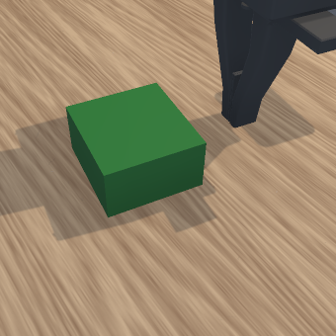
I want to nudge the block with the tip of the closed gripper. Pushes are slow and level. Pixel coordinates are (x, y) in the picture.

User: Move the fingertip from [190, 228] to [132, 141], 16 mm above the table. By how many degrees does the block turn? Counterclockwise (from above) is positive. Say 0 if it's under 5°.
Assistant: 0
